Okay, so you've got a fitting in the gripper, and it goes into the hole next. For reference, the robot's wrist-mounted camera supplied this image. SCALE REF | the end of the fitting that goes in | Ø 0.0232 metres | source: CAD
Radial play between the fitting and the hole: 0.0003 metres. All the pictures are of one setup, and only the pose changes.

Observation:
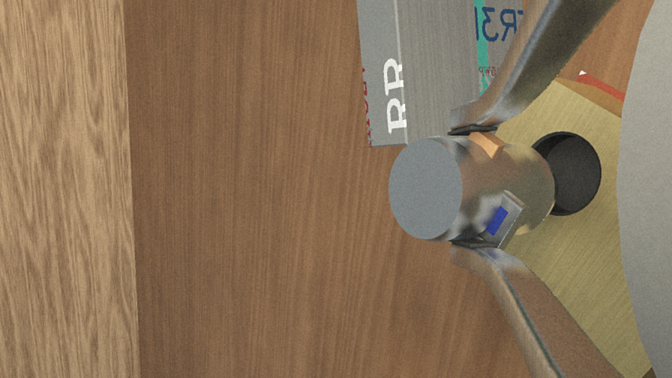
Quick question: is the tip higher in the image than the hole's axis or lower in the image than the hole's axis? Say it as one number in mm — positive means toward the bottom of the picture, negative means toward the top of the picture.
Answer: 5
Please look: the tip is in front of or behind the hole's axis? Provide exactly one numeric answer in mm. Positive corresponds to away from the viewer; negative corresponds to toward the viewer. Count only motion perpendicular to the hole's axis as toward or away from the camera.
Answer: 5
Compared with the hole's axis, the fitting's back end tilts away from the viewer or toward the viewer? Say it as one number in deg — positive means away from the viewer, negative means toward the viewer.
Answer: 0.0
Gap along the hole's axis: 7 mm

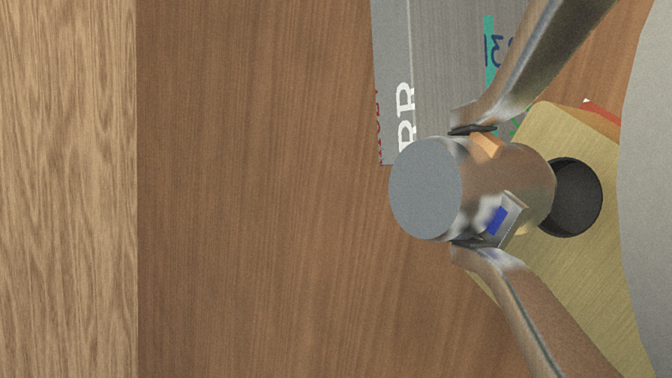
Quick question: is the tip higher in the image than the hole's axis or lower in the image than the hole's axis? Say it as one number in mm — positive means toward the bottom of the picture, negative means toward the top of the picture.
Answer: -2
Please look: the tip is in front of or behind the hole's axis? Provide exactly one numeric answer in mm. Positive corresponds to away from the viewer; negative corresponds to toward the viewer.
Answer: 2
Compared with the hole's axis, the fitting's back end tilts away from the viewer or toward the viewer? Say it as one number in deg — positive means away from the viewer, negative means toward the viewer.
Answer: -0.2
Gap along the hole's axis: 15 mm

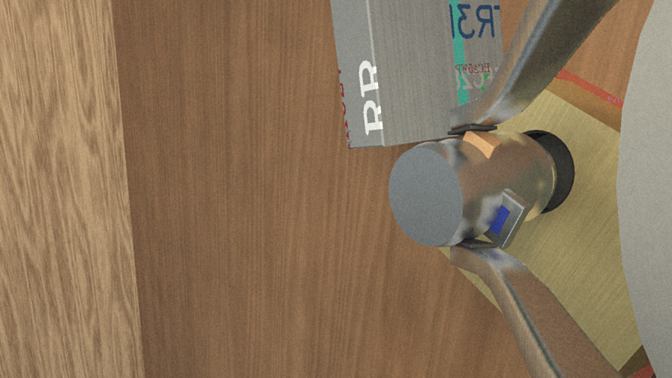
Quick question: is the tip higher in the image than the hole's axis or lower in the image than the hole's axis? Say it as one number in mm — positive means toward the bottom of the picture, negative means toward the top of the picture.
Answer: 0
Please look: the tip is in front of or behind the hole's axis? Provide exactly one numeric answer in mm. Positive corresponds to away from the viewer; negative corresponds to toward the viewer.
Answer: 0
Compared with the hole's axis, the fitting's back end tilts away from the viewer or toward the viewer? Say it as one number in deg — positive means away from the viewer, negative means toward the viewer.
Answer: 0.1
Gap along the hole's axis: 2 mm
